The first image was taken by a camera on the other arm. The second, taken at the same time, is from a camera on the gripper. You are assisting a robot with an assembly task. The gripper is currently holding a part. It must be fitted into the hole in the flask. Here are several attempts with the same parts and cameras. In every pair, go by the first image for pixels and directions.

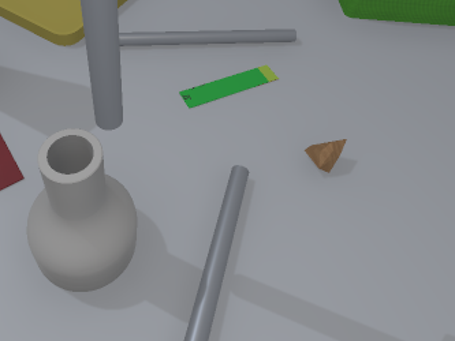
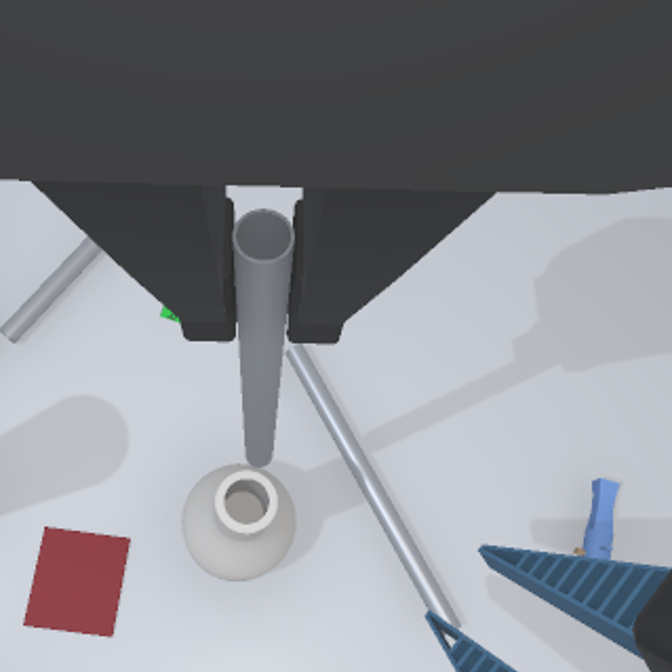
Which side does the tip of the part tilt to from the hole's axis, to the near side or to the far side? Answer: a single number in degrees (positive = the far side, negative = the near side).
-4
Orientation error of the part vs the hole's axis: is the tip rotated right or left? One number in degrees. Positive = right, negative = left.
1
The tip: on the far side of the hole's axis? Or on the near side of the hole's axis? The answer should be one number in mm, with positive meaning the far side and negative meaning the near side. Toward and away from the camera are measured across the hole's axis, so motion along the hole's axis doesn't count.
4.6
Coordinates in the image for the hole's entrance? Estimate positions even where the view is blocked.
x=70, y=153

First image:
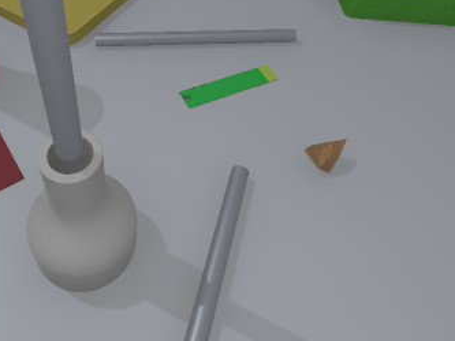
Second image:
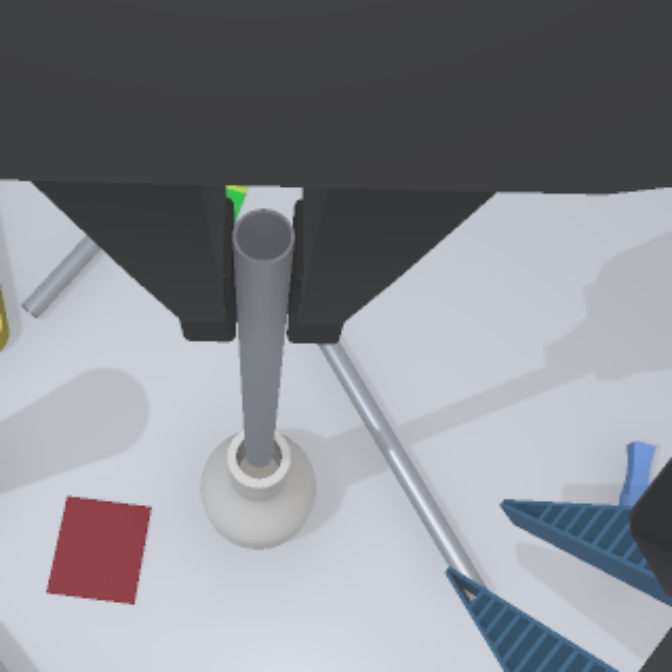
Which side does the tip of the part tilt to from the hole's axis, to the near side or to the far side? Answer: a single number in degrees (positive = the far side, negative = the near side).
0
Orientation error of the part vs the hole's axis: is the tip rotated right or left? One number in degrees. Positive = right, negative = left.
0
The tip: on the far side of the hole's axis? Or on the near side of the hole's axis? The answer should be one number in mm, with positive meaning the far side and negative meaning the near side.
0.0
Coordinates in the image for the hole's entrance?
x=70, y=153

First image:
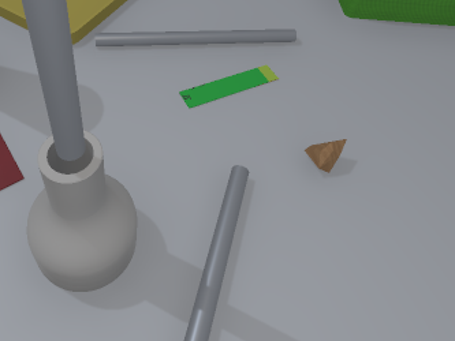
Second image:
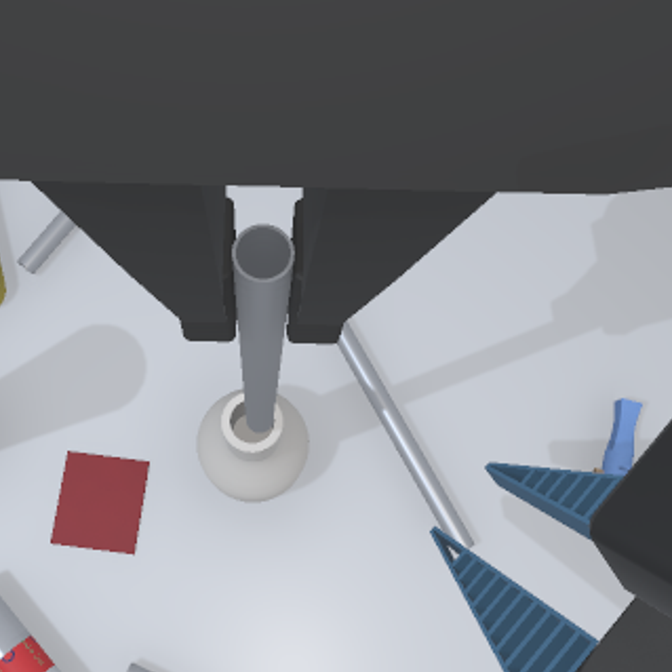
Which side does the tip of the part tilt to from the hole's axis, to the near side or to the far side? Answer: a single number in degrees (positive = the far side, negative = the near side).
0
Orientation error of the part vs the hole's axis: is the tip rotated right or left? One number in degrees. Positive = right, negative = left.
0
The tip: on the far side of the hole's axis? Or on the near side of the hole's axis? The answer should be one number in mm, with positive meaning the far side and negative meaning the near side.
-2.9
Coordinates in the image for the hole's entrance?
x=70, y=153

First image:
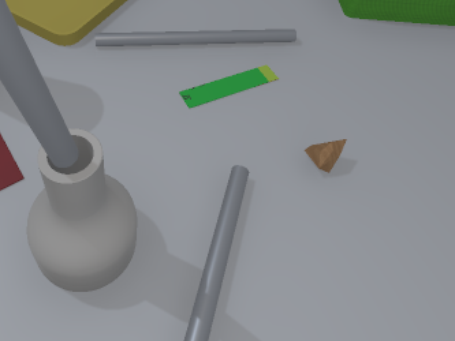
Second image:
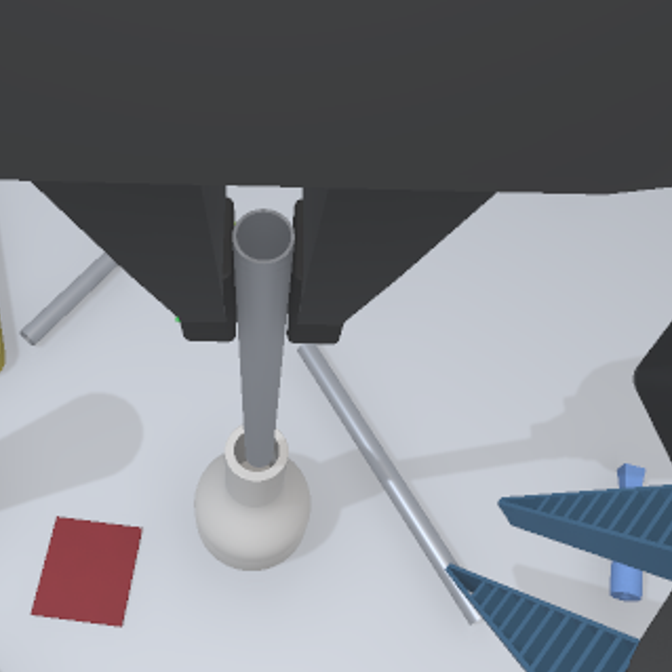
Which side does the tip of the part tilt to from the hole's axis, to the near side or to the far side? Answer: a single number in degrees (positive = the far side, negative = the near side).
2
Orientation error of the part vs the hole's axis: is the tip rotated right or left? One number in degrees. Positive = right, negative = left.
9
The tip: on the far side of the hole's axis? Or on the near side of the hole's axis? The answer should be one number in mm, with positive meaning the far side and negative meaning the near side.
-1.8
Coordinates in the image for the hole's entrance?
x=70, y=153
